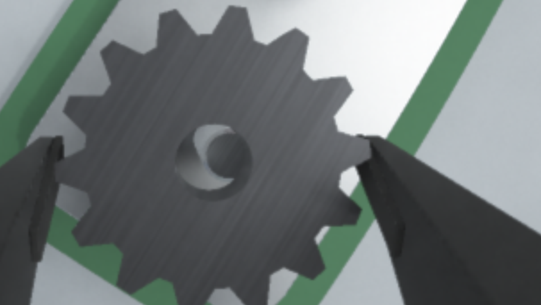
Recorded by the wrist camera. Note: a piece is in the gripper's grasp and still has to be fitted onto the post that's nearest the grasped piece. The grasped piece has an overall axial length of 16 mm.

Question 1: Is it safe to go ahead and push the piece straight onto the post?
No. Shift the piece 4 mm right and 1 mm toward the bottom of the picture. Then slide it straight on.
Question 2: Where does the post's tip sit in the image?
[229, 155]
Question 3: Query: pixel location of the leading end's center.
[209, 155]
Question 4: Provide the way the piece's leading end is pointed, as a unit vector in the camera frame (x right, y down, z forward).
[0.00, 0.15, 0.99]
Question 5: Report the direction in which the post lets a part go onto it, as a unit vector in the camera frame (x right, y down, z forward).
[0.00, 0.15, 0.99]
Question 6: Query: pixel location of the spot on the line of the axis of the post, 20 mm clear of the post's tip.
[237, 164]
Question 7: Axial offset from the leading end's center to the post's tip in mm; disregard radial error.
Can't tell exactly from nearly end-on: roughly 0 to 16 mm. A look from the side would help.
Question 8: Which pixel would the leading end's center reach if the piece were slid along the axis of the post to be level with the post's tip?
[206, 150]
